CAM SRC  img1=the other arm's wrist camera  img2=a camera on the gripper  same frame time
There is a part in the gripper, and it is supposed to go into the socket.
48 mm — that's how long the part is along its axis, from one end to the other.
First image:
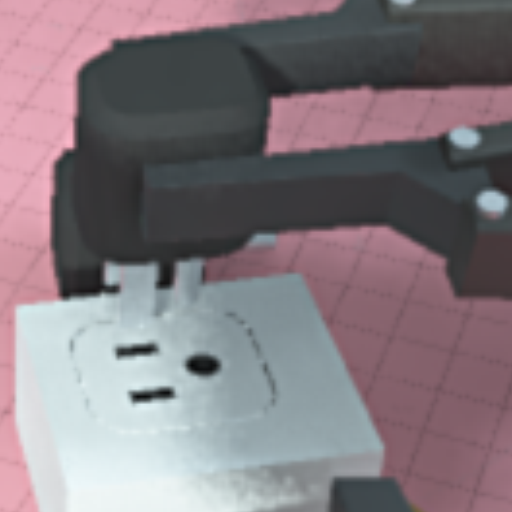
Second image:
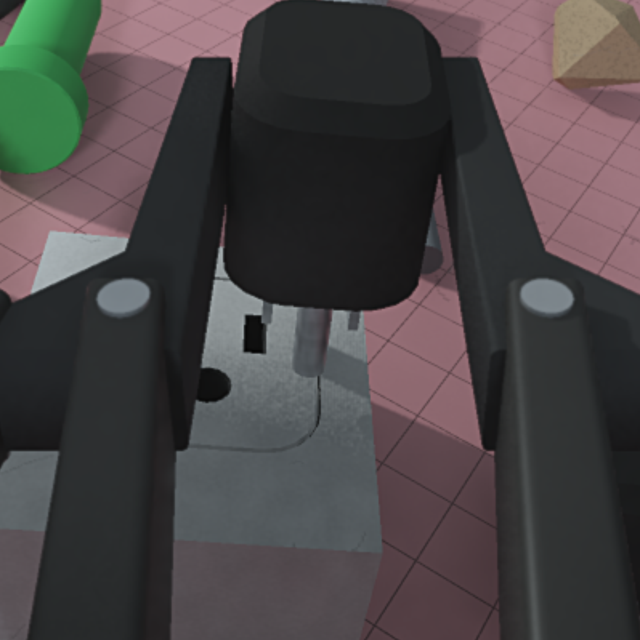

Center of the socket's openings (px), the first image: (171, 369)
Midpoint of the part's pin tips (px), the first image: (155, 301)
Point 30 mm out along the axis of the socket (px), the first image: (182, 233)
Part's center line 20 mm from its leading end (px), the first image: (162, 214)
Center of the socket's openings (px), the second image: (210, 354)
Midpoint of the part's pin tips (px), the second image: (308, 338)
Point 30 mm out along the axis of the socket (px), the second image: (230, 189)
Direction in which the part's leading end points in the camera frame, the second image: [-0.10, 0.85, 0.52]
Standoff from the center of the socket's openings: 5 mm
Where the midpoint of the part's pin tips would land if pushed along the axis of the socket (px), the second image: (304, 362)
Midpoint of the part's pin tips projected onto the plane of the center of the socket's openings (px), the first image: (153, 322)

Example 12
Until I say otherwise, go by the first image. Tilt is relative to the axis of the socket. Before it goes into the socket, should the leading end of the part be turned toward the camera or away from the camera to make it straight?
toward

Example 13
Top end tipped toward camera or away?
toward

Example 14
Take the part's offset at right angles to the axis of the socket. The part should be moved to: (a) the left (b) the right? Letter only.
b

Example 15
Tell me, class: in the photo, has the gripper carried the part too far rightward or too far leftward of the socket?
It has carried it too far leftward.

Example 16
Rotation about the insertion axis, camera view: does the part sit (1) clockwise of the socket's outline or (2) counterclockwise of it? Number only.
1

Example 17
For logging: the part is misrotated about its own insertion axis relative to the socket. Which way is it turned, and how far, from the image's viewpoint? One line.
clockwise 2 degrees

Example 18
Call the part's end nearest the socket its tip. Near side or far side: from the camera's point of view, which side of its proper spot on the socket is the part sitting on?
Far side

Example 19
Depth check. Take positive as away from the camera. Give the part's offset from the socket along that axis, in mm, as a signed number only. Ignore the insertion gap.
+13
